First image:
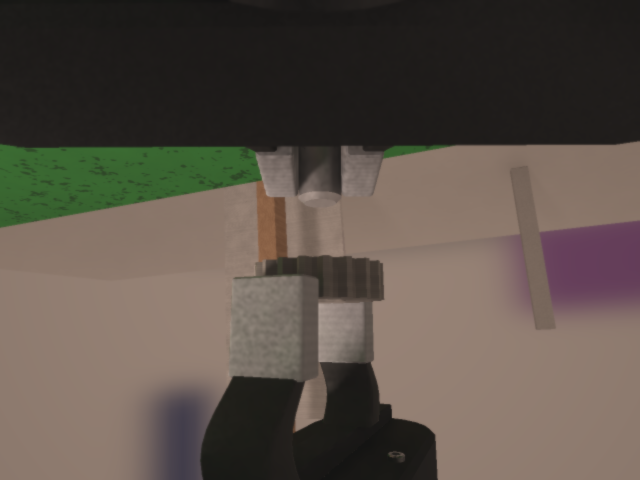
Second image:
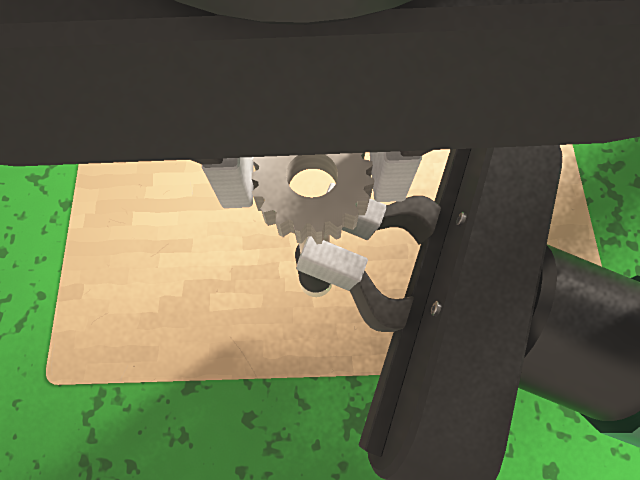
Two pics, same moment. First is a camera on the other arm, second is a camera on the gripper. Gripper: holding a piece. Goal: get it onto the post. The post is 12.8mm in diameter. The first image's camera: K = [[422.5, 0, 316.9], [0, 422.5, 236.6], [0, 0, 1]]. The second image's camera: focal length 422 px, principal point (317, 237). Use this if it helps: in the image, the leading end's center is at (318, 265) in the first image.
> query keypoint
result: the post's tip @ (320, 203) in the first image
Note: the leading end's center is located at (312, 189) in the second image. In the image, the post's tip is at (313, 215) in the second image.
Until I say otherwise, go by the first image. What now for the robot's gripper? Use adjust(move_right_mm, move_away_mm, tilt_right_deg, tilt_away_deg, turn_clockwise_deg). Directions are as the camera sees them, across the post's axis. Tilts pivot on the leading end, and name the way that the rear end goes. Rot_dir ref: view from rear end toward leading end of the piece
adjust(0.5, 0.0, 0, 0, 0)
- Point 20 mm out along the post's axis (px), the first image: (320, 270)
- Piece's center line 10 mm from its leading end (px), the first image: (318, 300)
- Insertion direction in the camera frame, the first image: [-0.01, -0.98, 0.20]
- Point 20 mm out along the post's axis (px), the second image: (311, 188)
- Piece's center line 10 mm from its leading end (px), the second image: (311, 174)
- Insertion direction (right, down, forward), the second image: [0.01, 0.36, 0.93]
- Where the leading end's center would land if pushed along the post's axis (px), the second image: (313, 213)
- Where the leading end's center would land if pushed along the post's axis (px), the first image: (318, 203)
